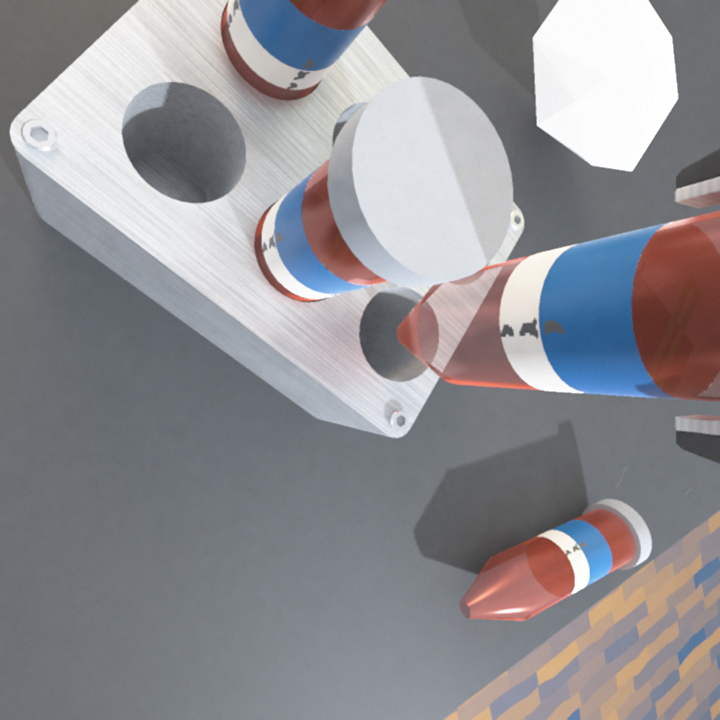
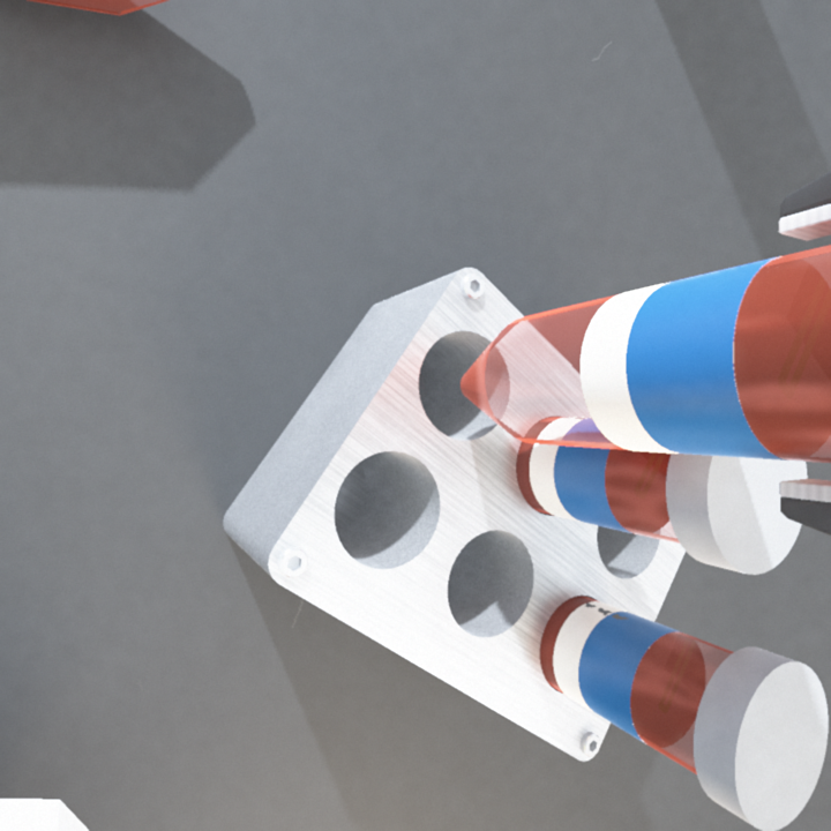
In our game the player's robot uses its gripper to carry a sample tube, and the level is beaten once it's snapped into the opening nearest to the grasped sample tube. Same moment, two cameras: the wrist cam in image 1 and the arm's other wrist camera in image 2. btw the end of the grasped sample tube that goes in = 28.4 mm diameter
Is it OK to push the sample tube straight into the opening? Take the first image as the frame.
Yes. It's lined up and straight, so slide it straight in.

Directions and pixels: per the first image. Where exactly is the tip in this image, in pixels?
(406, 333)

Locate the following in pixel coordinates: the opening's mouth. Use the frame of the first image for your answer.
(401, 334)

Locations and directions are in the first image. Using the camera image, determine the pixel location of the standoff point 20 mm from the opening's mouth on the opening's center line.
(442, 330)

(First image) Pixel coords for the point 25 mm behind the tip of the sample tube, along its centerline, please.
(461, 329)

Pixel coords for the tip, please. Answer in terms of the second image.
(471, 385)

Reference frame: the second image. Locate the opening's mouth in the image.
(466, 385)

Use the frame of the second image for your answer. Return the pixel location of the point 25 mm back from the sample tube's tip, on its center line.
(535, 380)

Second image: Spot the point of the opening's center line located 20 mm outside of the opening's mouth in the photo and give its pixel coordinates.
(513, 382)

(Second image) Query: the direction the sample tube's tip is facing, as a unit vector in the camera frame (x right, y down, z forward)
[-0.48, 0.00, 0.88]

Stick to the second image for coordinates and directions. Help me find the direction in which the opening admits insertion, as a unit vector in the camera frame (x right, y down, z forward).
[-0.48, 0.00, 0.88]

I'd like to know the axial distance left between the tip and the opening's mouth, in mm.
3 mm

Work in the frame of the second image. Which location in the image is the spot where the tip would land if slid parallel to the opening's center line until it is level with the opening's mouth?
(465, 385)

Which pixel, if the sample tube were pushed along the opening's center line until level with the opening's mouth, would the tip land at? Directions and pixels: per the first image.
(401, 334)
